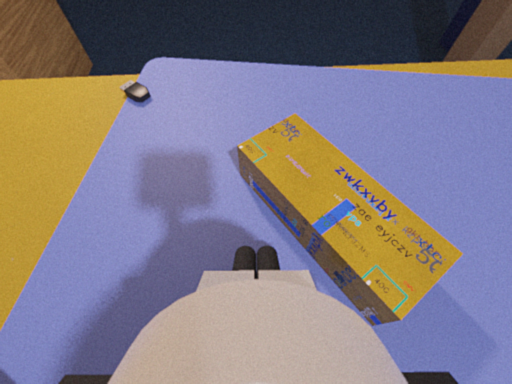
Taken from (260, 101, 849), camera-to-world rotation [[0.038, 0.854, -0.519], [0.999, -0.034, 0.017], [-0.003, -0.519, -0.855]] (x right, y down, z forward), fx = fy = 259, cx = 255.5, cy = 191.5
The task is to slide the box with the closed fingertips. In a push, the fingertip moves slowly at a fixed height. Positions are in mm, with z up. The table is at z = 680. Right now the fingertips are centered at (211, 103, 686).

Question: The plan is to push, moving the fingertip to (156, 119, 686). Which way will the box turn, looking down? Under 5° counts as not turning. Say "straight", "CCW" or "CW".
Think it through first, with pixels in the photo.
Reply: The push goes from (256, 259) to (275, 185).
In the photo, it goes mostly up.
The center of mass is at (329, 206). Projected to the push's height, it's at (325, 214).
The push's line passes left of the center of mass.
Pushing up, left of the center of mass, turns it clockwise.
Answer: CW
